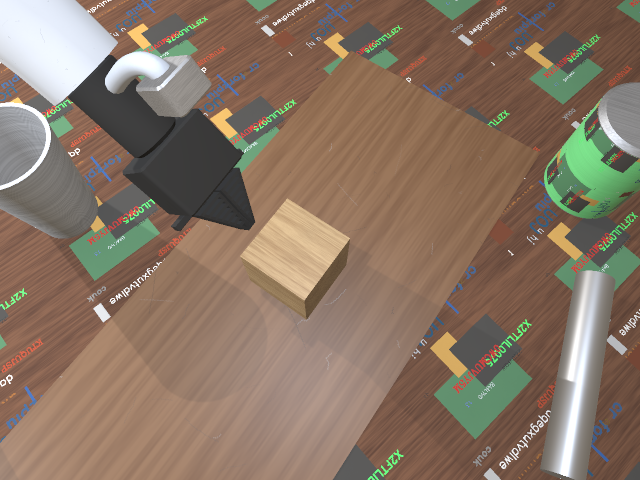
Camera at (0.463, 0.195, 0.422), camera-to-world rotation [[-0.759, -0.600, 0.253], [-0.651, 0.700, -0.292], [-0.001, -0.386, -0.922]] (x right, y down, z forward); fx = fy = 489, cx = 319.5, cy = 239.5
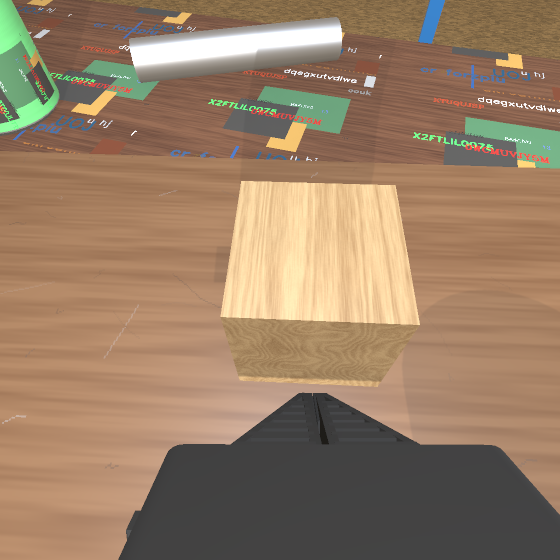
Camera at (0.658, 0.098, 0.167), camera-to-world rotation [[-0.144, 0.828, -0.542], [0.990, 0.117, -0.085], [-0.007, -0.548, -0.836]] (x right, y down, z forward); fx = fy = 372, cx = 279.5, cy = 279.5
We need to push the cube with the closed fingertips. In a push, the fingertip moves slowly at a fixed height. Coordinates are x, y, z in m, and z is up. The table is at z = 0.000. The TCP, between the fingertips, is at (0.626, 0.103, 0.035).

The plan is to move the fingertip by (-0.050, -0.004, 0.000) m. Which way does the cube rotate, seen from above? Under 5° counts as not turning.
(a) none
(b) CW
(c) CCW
a

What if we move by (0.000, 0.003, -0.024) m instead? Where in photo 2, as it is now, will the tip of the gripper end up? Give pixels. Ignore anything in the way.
(315, 431)

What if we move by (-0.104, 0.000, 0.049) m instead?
(346, 107)

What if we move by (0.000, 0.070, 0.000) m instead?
(526, 447)

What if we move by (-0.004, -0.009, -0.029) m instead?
(287, 419)

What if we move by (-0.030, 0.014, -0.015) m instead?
(351, 355)

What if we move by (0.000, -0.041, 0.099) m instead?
(43, 180)

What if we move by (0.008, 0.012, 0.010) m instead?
(352, 441)
